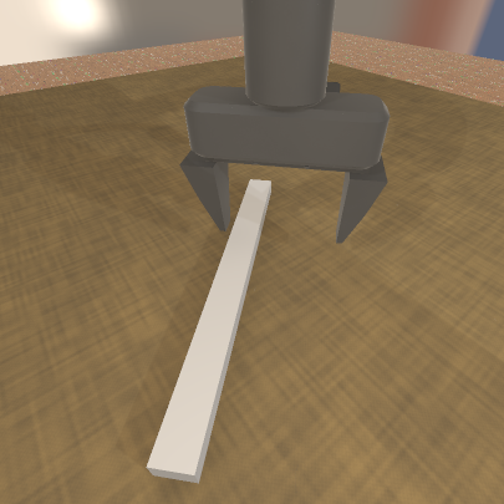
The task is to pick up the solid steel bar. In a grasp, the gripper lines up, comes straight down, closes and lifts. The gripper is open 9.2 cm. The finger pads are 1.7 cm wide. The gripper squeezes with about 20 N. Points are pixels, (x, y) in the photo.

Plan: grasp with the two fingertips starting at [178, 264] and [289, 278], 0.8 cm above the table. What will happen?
It's held firmly, and lifts cleanly.
